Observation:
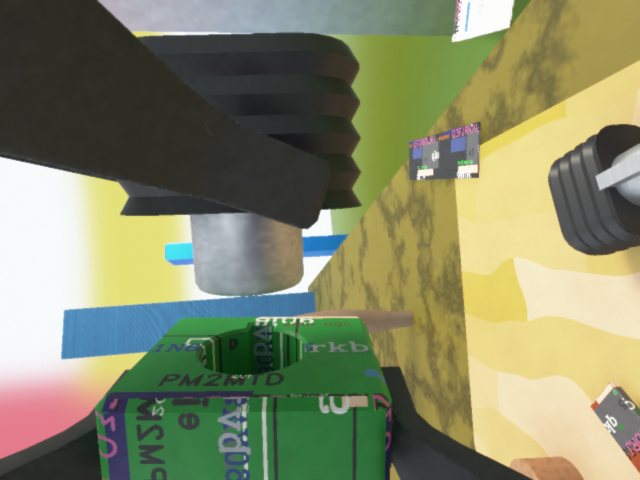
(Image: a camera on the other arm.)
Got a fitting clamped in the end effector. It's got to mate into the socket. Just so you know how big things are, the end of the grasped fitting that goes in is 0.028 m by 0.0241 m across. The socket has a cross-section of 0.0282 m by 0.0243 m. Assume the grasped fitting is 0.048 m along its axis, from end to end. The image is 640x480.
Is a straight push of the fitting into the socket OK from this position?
Yes. It's lined up and straight, so slide it straight in.

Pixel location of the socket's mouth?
(253,347)

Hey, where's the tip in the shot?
(251,281)

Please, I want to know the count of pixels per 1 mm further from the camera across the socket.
1.8

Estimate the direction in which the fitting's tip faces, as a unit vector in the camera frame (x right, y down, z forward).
[0.03, 0.99, 0.15]

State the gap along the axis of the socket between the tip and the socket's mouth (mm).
15.8 mm

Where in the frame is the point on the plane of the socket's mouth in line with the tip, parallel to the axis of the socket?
(253,347)
